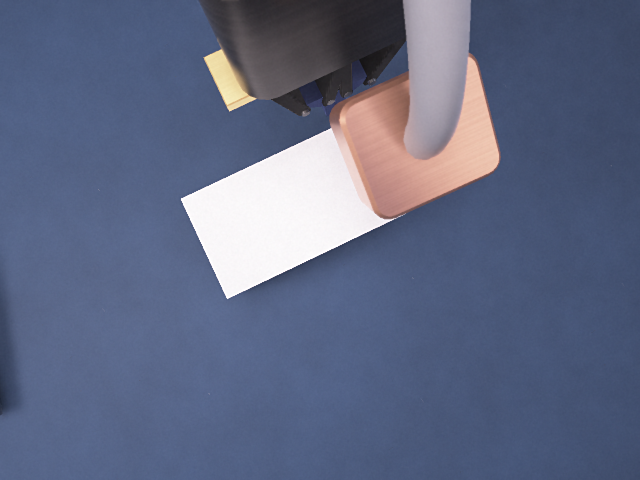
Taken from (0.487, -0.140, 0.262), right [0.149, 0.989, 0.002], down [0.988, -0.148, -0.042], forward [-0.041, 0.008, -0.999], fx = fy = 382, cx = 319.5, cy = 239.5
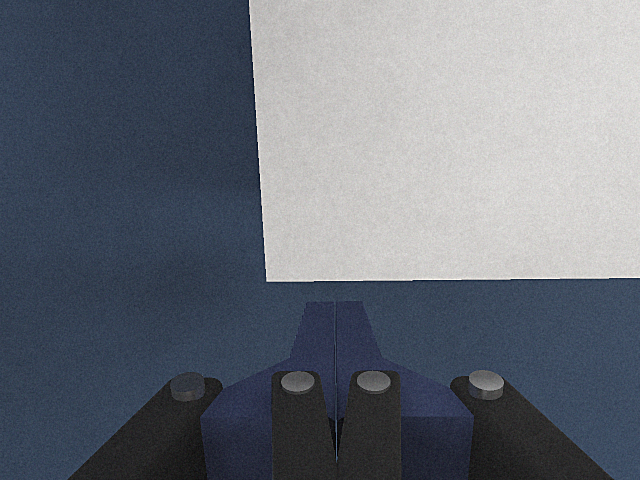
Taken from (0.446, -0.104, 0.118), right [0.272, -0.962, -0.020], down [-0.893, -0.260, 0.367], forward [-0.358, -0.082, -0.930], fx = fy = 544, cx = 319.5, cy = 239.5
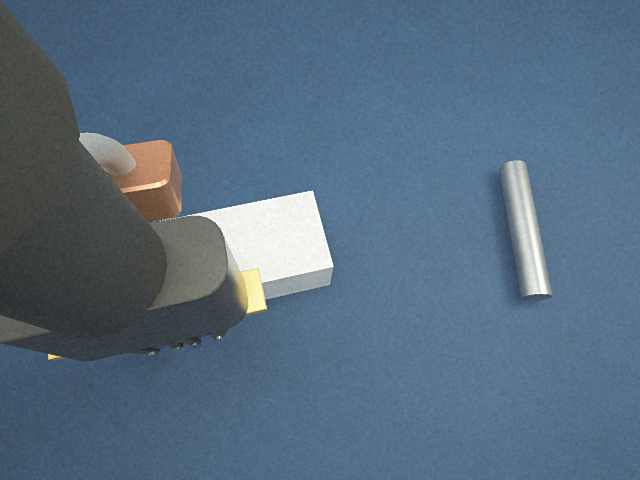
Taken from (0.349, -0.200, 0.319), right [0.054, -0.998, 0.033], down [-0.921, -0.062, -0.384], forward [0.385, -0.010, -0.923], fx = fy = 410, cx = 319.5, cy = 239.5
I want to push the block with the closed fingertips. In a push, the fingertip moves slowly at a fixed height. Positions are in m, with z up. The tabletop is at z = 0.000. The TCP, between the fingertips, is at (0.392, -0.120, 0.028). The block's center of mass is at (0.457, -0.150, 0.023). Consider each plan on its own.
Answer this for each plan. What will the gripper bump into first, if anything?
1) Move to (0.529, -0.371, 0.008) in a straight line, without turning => The block
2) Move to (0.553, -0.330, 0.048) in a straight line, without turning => The block
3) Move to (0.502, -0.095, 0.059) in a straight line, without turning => The block
